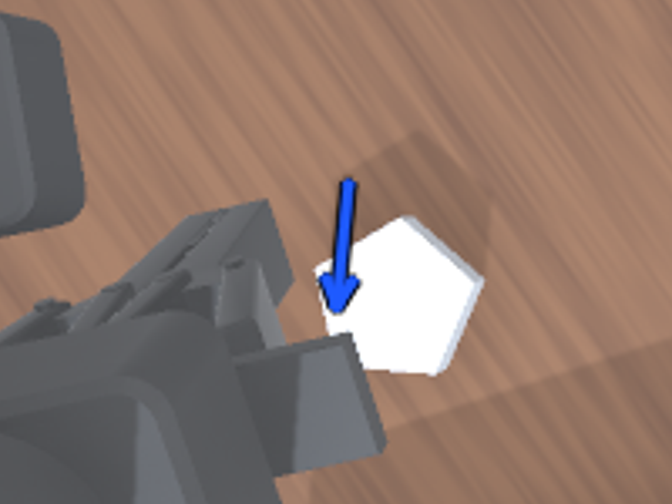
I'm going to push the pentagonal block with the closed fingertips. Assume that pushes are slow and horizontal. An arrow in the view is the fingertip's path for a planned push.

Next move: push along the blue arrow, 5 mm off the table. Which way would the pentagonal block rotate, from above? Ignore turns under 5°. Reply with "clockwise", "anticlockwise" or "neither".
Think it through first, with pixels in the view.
The push goes from (348, 184) to (336, 306).
In the view, it goes mostly down.
The center of mass is at (398, 300).
The push's line passes left of the center of mass.
Pushing down, left of the center of mass, turns it counterclockwise.
Answer: anticlockwise
